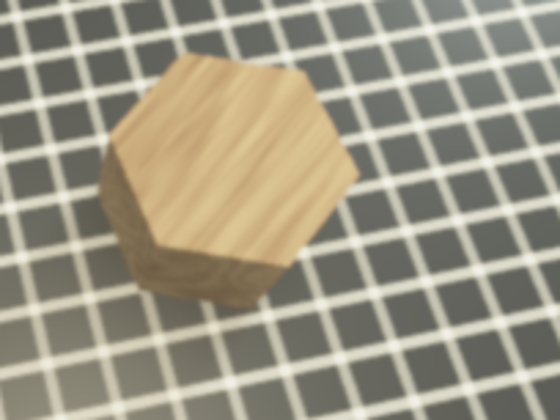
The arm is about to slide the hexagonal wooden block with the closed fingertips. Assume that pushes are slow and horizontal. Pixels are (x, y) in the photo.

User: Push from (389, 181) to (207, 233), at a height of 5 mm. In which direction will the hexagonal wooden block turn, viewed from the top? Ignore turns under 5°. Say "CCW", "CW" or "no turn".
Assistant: CW

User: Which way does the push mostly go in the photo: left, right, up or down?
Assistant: left
